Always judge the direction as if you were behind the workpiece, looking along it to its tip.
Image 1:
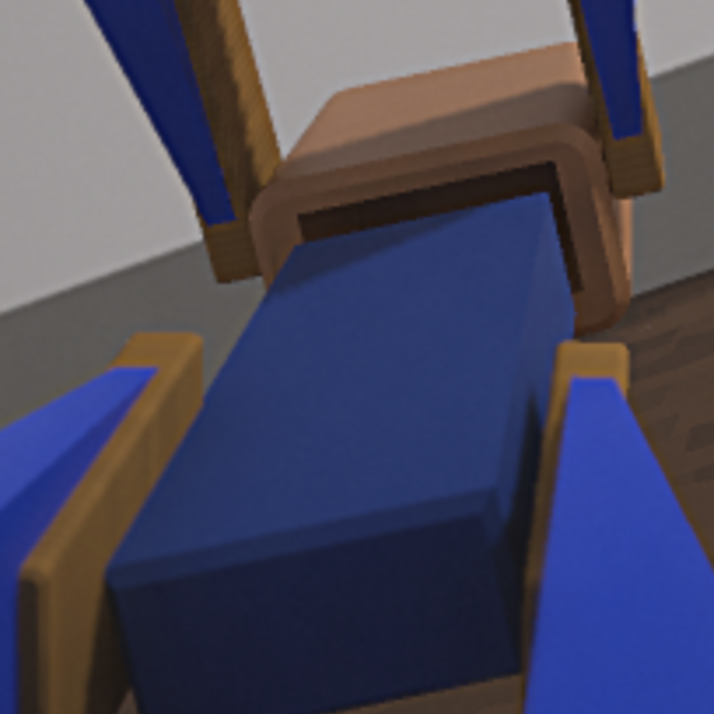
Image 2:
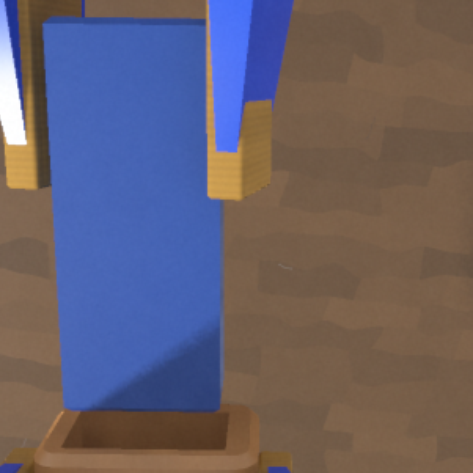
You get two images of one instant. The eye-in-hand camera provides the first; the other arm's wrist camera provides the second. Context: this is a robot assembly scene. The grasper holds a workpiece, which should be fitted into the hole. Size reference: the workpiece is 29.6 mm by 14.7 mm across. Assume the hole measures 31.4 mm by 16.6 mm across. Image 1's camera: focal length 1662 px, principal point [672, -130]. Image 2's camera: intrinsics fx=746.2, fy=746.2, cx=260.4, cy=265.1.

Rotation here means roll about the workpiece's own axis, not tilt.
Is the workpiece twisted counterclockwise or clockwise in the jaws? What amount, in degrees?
Counterclockwise, 14 degrees

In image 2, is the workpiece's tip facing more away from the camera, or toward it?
Away

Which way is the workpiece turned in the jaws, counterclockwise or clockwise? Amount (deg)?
Counterclockwise, 14 degrees
